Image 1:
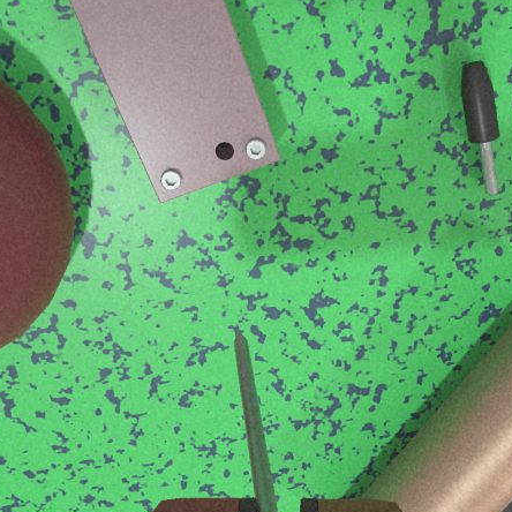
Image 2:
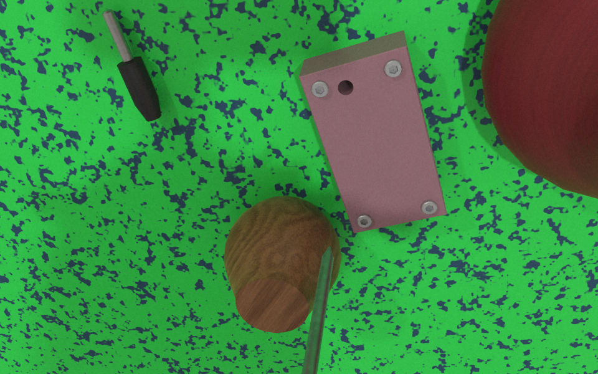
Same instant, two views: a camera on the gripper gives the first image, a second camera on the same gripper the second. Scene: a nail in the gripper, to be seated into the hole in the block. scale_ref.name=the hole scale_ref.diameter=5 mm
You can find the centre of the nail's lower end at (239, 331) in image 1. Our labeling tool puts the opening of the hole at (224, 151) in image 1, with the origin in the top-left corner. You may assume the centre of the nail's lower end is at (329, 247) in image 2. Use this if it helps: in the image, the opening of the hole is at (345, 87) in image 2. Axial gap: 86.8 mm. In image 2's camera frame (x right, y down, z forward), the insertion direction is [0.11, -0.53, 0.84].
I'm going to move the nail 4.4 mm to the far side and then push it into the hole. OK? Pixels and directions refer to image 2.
Not yet. Tilt the nail's rear end 2° right, pivoting on its tip. Then make that move, and slide it straight in.
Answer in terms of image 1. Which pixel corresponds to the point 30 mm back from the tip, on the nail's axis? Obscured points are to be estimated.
(262, 478)
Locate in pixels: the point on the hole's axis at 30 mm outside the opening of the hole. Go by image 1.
(227, 185)
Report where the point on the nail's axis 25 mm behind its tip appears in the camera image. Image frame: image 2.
(311, 358)
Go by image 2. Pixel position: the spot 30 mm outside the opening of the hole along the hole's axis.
(341, 129)
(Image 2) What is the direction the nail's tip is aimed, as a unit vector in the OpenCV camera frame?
[0.15, -0.52, 0.84]
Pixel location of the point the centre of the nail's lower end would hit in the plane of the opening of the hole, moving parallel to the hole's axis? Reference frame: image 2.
(346, 74)
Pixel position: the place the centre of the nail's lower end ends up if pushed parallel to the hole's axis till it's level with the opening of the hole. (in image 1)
(225, 167)
